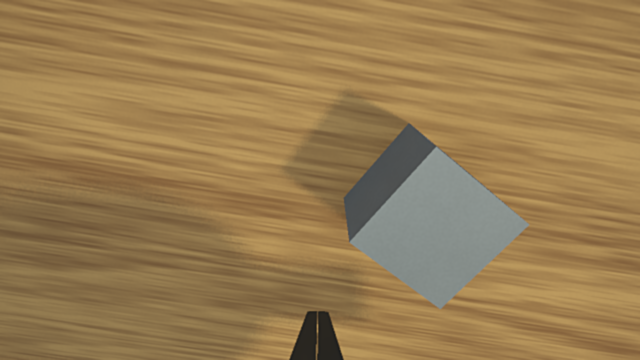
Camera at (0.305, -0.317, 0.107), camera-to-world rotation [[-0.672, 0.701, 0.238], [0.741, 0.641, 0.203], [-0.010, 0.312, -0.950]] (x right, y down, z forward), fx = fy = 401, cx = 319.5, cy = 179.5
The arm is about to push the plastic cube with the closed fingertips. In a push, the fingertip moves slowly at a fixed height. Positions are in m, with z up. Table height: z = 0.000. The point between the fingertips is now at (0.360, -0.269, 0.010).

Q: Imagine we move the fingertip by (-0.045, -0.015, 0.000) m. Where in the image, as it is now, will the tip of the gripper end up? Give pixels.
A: (392, 170)

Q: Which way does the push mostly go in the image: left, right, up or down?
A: up

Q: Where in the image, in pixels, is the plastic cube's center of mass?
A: (423, 209)

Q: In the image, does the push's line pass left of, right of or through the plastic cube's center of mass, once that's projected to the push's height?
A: Left of it

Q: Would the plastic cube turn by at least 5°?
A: Yes.

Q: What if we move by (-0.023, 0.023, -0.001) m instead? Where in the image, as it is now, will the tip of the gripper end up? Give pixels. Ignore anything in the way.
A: (430, 310)

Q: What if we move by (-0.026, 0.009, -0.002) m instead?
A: (403, 272)

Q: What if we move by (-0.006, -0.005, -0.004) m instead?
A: (317, 285)
